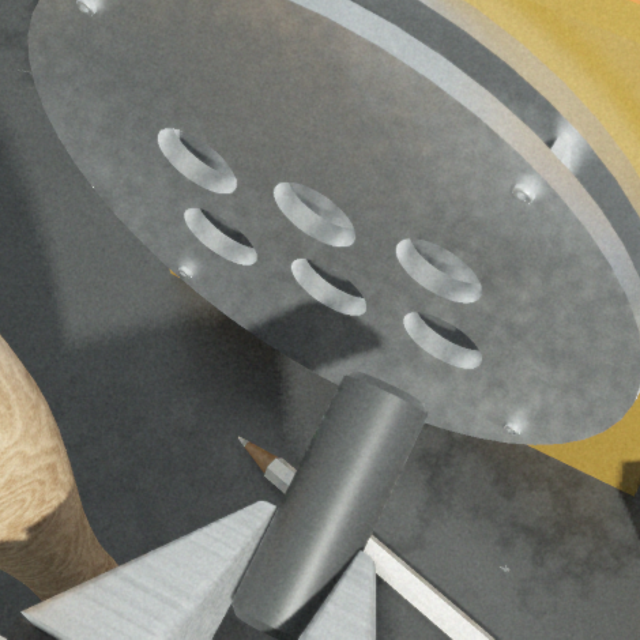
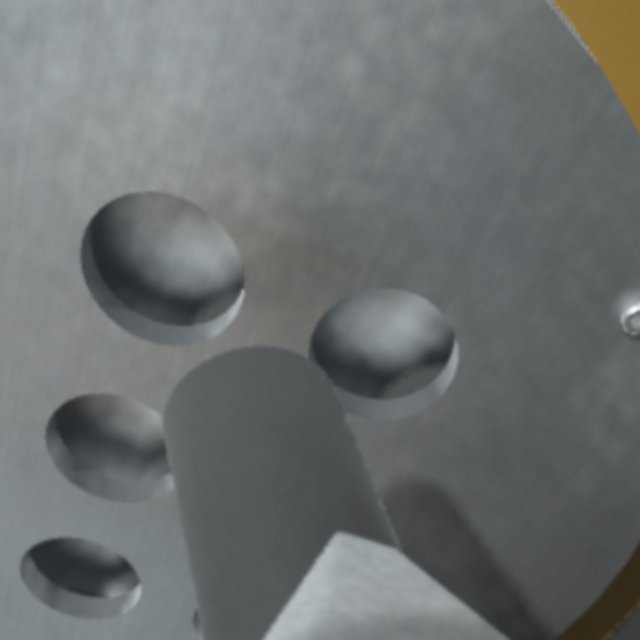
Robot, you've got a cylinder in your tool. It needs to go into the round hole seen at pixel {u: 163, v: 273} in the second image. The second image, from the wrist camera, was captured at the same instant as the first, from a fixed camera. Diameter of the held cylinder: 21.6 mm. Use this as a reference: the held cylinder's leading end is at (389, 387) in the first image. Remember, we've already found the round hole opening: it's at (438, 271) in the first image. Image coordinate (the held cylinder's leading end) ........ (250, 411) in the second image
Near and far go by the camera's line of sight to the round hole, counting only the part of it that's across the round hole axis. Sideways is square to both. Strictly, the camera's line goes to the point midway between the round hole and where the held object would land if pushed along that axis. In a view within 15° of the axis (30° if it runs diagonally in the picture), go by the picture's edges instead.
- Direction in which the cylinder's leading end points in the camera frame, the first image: [0.42, -0.88, 0.23]

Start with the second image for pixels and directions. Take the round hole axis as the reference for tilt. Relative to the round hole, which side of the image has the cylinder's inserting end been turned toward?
Left

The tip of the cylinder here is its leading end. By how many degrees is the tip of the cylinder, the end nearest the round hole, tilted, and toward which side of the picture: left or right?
17.0° to the left

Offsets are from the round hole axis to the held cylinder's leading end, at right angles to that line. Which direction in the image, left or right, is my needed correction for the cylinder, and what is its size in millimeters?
Left, 15.3 mm

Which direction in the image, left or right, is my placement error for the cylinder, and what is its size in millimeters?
Right, 15.3 mm
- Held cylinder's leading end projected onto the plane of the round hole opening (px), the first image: (441, 304)
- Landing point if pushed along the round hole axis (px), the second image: (268, 312)
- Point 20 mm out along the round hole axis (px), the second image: (134, 348)
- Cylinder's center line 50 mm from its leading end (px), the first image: (290, 591)

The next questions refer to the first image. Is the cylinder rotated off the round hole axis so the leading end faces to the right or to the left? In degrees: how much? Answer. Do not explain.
Left, 6.5 degrees

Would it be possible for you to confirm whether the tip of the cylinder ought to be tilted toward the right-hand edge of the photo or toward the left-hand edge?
It ought to be tilted toward the right-hand edge.
